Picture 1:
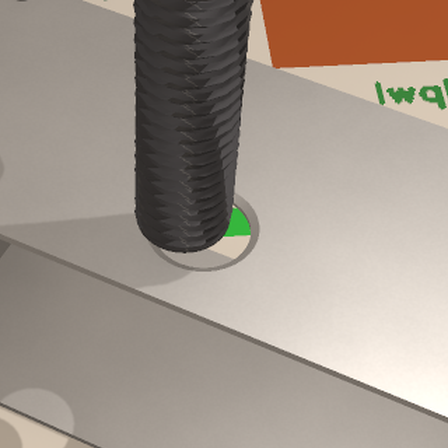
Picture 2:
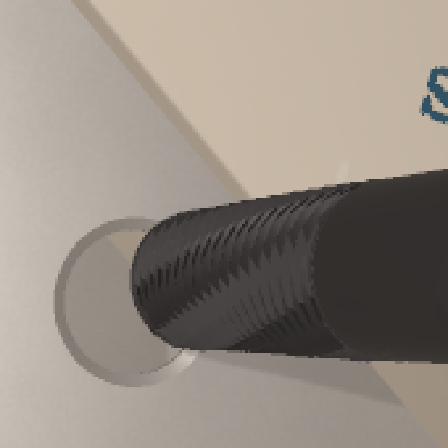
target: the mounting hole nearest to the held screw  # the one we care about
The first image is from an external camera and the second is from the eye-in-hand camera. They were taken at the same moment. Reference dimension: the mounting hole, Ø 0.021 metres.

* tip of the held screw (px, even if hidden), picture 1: (183, 218)
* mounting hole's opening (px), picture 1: (202, 226)
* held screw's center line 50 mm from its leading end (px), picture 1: (192, 21)
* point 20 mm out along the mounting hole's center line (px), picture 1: (206, 159)
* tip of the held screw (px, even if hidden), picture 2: (193, 280)
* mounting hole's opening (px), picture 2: (135, 302)
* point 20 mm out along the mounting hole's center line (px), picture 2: (182, 303)
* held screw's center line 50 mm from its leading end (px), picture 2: (344, 272)
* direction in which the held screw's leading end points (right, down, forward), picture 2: [-0.34, -0.05, 0.94]
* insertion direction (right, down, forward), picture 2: [-0.34, -0.06, 0.94]
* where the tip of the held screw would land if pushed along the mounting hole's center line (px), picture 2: (174, 280)
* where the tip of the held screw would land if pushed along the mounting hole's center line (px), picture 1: (182, 244)
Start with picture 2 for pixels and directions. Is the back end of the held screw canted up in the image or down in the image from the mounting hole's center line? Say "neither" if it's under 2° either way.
neither
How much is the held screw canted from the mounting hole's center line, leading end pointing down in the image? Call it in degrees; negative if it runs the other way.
1
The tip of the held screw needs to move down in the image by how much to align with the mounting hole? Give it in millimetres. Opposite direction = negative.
3.2
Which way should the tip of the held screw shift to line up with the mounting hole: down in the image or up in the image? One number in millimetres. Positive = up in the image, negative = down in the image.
-3.2
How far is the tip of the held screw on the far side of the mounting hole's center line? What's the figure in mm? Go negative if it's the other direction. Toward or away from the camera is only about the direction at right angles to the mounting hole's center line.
5.8
